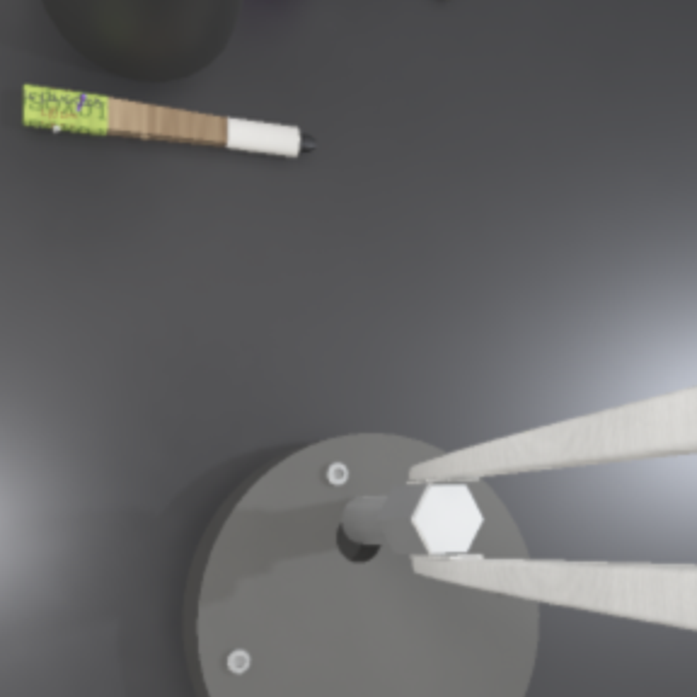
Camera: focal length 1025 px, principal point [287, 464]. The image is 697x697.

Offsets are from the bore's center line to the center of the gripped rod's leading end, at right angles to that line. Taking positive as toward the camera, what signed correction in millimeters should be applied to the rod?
+1.0 mm

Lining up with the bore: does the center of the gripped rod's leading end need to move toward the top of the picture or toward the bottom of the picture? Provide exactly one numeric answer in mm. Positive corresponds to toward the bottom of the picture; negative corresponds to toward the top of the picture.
3.9

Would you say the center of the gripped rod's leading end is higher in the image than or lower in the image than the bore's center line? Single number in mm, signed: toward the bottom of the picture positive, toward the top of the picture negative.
-3.9
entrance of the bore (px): [359, 538]
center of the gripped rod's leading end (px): [363, 520]
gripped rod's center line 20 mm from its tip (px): [405, 519]
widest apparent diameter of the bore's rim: 50 px
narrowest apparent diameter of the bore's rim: 45 px
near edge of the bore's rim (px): [336, 538]
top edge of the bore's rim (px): [358, 513]
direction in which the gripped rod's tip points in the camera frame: [-0.35, 0.06, 0.93]
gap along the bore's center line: 0.2 mm
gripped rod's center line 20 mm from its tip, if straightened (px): [405, 518]
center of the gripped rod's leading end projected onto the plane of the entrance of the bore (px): [362, 520]
